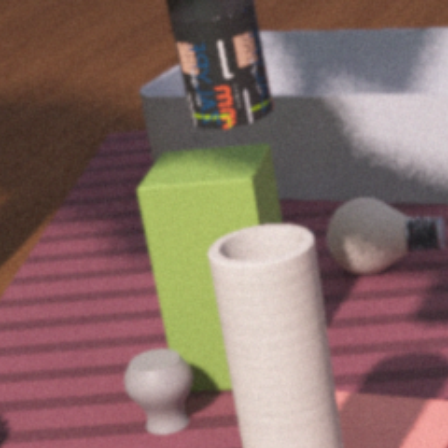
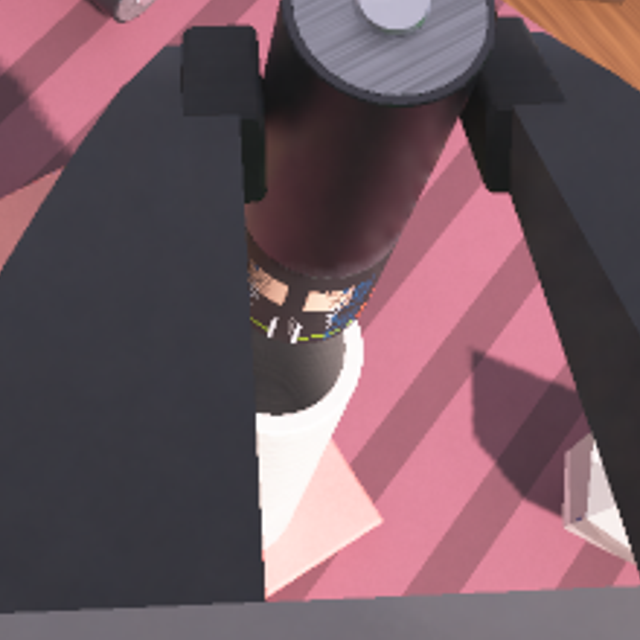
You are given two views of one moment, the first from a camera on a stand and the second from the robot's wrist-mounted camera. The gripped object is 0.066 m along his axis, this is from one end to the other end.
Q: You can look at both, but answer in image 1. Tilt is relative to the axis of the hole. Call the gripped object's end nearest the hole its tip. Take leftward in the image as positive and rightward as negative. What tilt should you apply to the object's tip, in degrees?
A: 2°
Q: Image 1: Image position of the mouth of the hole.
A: (260, 243)
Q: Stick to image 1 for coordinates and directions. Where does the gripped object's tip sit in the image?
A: (233, 115)
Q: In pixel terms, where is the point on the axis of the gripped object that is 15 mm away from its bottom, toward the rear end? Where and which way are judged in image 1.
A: (219, 48)
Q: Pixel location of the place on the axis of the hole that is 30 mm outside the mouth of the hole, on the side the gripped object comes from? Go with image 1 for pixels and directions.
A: (240, 116)
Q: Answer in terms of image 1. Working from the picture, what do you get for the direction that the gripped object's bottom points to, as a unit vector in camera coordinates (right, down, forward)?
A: [0.16, 0.85, 0.50]
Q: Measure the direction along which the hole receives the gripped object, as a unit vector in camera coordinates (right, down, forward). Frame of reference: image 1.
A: [0.13, 0.87, 0.48]
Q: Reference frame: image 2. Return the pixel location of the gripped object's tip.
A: (297, 270)
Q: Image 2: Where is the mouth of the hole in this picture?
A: (275, 344)
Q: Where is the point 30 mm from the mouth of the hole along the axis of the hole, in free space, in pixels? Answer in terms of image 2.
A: (301, 261)
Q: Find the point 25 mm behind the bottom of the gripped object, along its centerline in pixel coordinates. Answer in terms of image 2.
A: (325, 190)
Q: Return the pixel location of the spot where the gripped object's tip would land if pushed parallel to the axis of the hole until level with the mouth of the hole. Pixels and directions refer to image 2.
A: (270, 354)
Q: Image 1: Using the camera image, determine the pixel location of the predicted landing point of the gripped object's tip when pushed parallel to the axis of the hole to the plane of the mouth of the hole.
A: (254, 245)
